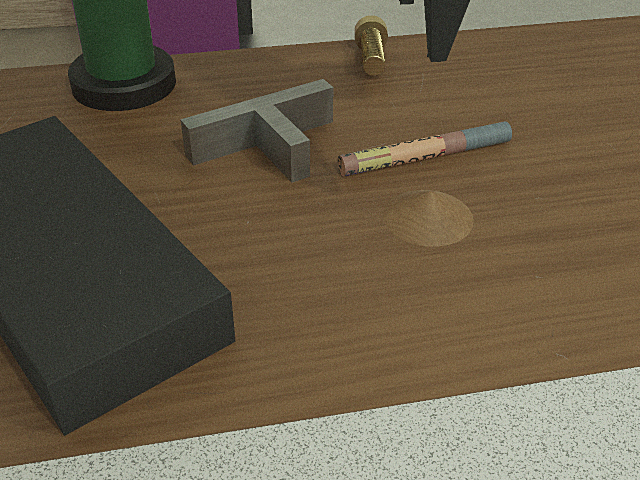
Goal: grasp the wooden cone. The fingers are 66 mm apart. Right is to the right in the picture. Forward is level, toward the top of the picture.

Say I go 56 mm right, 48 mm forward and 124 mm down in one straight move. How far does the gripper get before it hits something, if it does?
All the way
